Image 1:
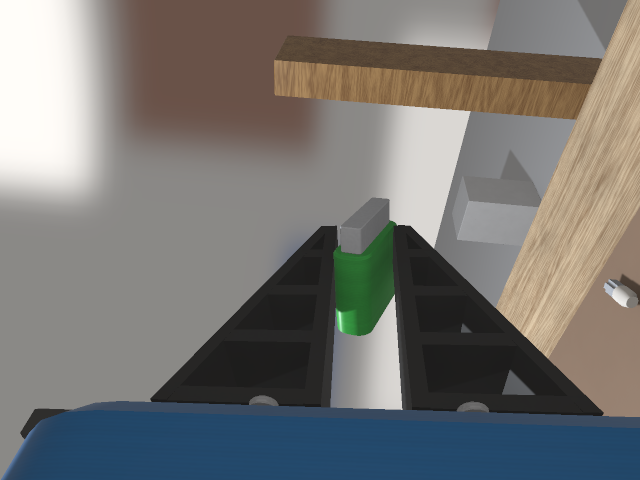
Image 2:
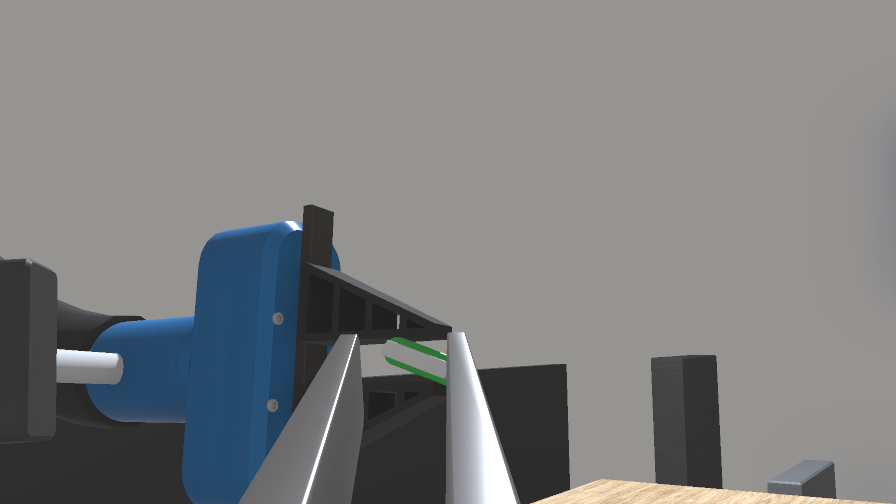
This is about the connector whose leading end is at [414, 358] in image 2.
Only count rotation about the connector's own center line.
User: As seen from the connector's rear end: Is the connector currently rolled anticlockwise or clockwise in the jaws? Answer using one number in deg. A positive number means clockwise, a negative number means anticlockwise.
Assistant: -20
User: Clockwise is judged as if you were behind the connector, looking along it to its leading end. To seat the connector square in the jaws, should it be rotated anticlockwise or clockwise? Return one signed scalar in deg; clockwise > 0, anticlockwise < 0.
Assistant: 20
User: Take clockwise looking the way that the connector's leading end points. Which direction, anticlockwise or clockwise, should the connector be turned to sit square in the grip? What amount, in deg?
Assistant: clockwise, 20°
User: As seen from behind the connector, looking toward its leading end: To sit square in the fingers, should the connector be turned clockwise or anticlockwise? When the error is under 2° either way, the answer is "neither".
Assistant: clockwise
